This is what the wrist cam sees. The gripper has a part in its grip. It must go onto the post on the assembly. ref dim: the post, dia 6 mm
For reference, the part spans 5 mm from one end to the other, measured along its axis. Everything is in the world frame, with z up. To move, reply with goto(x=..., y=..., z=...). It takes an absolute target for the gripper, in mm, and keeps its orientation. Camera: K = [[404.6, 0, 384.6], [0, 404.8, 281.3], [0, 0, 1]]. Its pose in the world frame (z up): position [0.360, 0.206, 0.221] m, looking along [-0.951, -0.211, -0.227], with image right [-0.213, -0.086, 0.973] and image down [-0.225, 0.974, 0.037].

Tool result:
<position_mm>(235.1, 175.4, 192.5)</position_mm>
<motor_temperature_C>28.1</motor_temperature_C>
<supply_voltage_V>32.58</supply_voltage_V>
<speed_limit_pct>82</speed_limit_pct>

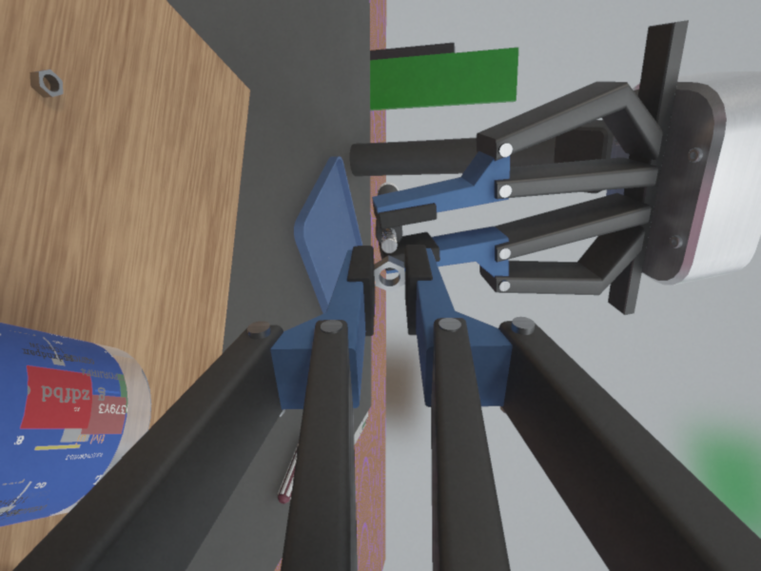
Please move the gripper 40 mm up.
goto(x=235.1, y=175.4, z=232.5)
